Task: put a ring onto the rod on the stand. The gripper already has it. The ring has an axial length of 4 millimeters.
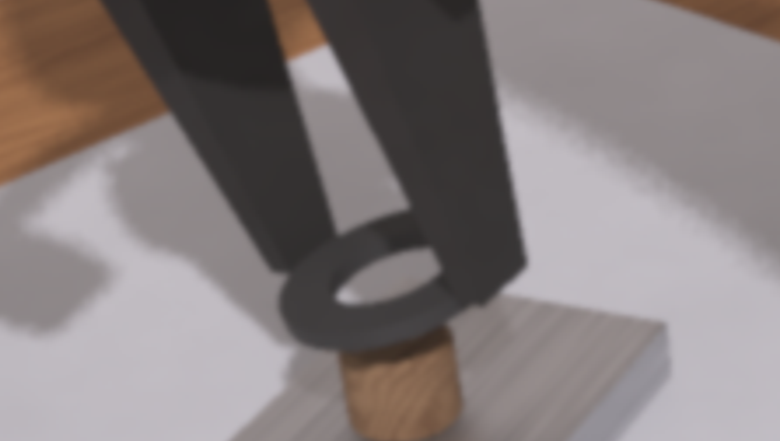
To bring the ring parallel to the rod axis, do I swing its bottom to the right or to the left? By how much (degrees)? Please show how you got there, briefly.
Bottom at (397, 284)
10 mm back along its center line: (381, 243)
If it were straight, that would be at (391, 242)
The difference has a component of 9.6 px to the left
At about 4.95 px/mm, that's 9.6 / 4.95 = 1.9 mm
Its top leans asin(1.9 / 10) = 11° that way, so its bottom points to the right
Final answer: Left, 11 deg
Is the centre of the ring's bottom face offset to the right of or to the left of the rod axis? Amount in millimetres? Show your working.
Bottom at (397, 284), rod at (394, 336)
Gap along the axis ≈ 11.0 mm
Pushed straight on, it lands at (404, 329)
Its miss has a component of 11.4 px to the right
Scale that way ≈ 4.85 px/mm
Offset = 11.4 / 4.85 = 2.4 mm
Final answer: Right, 2.4 mm
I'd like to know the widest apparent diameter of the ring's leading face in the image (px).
237 px
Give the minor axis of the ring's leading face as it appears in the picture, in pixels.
107 px
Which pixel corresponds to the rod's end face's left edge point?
(343, 345)
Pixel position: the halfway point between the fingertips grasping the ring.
(398, 274)
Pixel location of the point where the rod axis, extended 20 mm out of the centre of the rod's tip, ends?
(381, 253)
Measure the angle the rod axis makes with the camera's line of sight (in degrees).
59 deg
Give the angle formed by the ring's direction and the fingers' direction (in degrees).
0 deg
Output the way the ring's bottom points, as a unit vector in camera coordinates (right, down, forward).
[0.25, 0.83, 0.49]
